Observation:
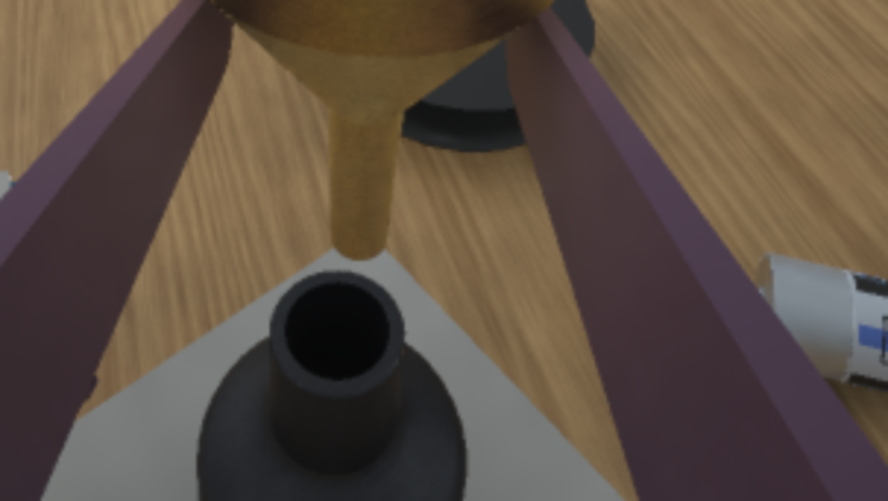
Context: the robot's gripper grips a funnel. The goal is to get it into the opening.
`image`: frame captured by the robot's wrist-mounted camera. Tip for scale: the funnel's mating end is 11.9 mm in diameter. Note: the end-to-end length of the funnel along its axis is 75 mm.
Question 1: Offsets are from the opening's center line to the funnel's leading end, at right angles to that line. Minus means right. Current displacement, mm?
-3.0 mm

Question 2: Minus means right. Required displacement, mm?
3.0 mm

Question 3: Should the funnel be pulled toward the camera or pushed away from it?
pushed

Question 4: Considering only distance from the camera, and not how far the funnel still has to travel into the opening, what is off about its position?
It is too close to the camera

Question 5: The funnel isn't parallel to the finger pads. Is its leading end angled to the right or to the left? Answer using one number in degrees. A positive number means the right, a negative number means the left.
0.0

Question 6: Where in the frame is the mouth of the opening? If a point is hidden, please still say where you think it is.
[337, 329]

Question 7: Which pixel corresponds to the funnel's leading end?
[358, 236]

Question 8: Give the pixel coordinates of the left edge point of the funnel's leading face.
[330, 234]

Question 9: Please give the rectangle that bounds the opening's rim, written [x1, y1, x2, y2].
[284, 282, 389, 380]

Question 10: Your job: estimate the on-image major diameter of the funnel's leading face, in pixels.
57 px

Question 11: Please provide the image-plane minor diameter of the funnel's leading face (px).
48 px

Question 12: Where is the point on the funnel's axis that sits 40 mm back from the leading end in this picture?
[368, 52]

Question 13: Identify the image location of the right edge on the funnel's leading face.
[387, 237]

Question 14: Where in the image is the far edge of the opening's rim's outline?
[339, 282]

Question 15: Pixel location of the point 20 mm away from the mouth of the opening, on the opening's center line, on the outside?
[340, 253]

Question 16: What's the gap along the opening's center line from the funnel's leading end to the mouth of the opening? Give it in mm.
26.0 mm

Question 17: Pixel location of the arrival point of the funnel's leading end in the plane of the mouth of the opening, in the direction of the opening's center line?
[353, 335]

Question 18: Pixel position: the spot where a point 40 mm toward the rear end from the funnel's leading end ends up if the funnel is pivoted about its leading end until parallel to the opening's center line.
[368, 52]

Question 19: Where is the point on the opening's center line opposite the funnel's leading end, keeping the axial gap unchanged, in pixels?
[341, 229]
